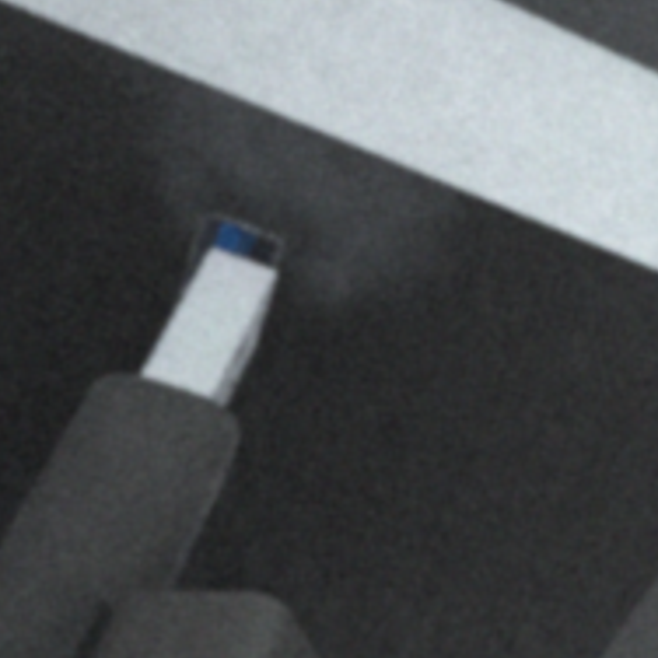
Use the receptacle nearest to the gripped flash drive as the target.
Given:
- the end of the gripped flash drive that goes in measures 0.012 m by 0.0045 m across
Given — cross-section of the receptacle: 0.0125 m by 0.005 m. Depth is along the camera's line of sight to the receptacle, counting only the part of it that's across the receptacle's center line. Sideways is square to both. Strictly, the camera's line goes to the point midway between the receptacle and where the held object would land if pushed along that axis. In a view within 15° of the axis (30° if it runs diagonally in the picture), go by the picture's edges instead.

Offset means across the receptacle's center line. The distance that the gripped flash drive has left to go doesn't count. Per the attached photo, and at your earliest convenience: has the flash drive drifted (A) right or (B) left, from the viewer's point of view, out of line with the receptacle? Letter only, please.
A

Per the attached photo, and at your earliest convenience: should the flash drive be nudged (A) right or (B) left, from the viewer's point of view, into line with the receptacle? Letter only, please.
B

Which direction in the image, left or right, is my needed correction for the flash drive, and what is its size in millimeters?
Left, 1.0 mm

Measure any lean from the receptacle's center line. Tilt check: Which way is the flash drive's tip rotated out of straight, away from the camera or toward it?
The tip is rotated 10° toward the camera.

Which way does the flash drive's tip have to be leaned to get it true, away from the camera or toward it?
Away

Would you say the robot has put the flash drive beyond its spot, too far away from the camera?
No
